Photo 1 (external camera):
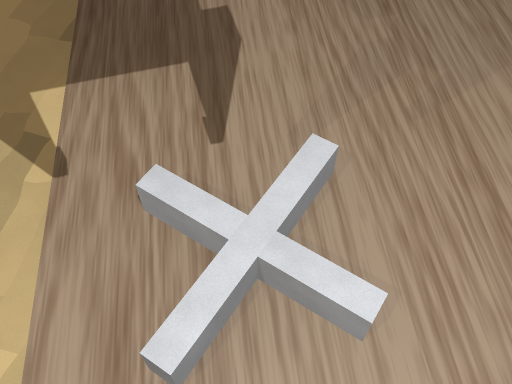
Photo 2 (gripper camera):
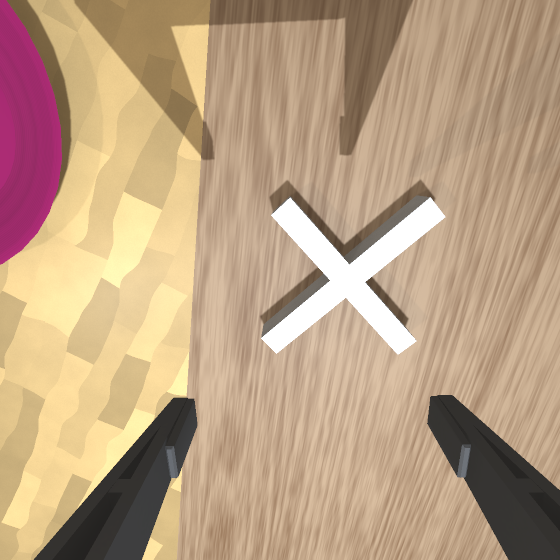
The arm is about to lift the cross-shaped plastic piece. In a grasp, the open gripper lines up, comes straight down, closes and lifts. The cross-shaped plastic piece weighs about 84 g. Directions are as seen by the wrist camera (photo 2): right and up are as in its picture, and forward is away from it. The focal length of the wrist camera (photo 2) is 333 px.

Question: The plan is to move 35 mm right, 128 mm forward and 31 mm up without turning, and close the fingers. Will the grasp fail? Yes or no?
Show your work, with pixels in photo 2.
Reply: Open fingertips: (300, 285) and (394, 283)
Their height above the table: 26 mm
Way in: clear.
Between the pads: nothing. They close 3 mm short of it.
Answer: Yes

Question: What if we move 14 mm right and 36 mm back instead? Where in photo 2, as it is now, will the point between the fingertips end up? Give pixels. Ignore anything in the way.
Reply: (423, 501)

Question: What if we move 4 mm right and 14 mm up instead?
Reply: (327, 356)
